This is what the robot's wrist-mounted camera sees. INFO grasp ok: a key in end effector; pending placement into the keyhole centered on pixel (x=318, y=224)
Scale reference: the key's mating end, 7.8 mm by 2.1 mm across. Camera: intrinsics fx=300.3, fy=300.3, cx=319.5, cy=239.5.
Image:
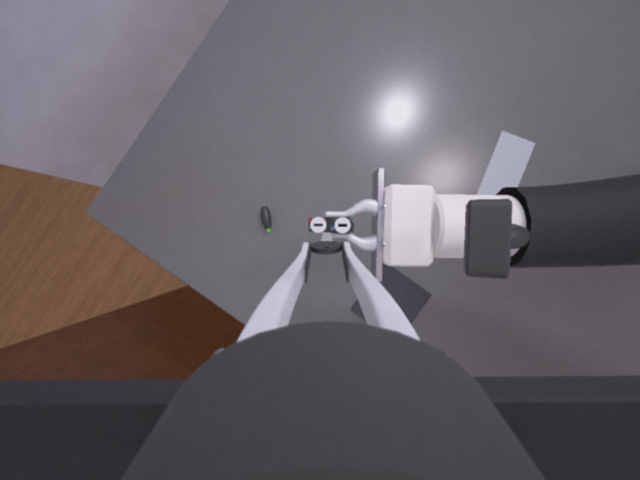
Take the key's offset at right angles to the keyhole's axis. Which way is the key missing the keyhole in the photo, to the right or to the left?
It's missing it to the right.

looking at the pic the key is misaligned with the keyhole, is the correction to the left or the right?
to the left

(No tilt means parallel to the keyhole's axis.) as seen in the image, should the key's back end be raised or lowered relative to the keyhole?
it should be raised.

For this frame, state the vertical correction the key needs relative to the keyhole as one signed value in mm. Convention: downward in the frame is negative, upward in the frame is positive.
+6 mm
